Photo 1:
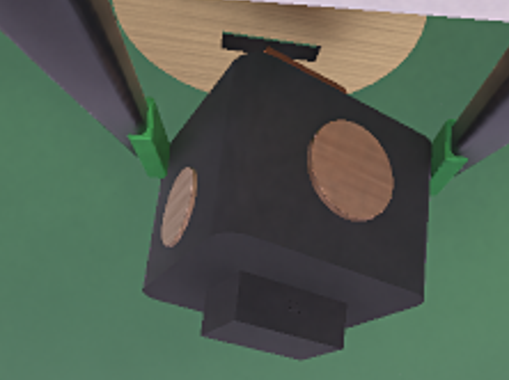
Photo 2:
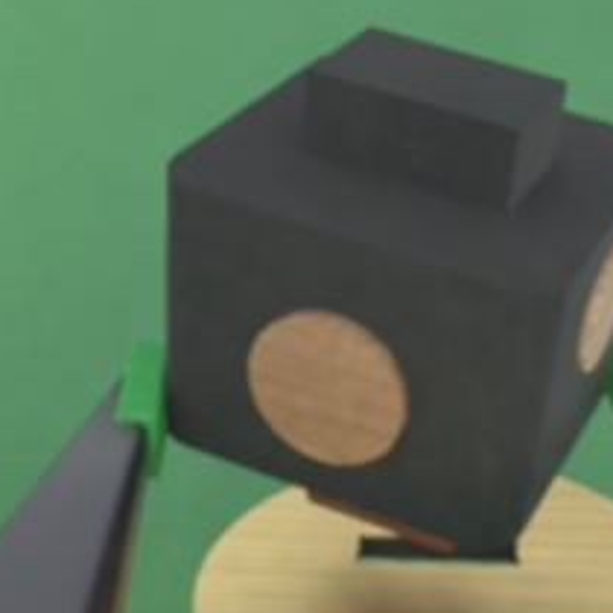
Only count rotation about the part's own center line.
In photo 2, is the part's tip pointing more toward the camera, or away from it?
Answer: Away
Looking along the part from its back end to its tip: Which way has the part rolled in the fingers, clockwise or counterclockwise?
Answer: Clockwise
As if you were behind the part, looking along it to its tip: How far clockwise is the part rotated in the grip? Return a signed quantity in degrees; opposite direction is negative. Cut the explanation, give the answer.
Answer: 28
